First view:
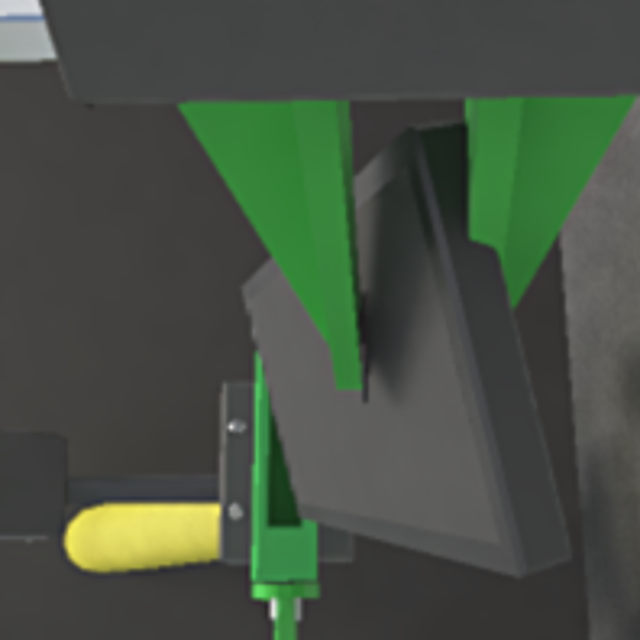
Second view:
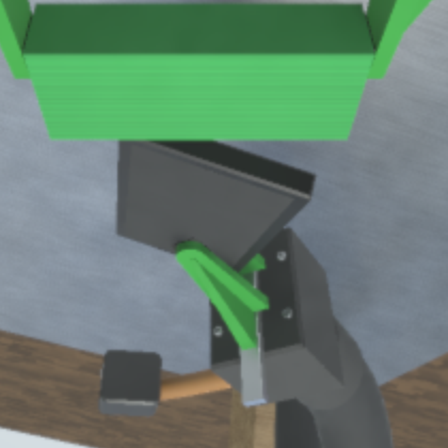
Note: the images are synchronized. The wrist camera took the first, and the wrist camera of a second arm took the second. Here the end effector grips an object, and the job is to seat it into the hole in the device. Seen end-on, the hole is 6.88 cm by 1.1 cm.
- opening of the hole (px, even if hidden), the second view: [217, 117]
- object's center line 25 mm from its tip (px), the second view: [208, 178]
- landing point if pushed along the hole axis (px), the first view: [286, 412]
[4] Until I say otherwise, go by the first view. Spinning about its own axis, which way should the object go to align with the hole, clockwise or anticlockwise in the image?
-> It should go clockwise.
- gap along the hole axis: 20.1 mm
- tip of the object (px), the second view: [218, 153]
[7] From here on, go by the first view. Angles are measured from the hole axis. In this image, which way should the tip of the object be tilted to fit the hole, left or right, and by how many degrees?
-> Right, 13 degrees
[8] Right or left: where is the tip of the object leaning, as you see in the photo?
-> left
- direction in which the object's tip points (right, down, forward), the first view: [-0.35, 0.05, 0.94]
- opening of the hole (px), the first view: [286, 414]
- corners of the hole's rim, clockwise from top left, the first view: [270, 305], [305, 306], [303, 527], [266, 528]
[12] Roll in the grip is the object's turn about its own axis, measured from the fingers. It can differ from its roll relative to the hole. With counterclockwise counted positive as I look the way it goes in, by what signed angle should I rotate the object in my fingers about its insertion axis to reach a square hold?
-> -14°
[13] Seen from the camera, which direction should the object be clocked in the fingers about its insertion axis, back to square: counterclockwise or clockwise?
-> clockwise
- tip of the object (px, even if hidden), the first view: [285, 399]
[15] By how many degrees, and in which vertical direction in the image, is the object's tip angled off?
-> 7° up
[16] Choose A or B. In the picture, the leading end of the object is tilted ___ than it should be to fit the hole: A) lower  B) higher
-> B
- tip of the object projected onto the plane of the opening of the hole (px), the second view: [220, 117]
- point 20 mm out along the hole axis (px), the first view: [285, 402]
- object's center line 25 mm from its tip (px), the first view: [306, 394]
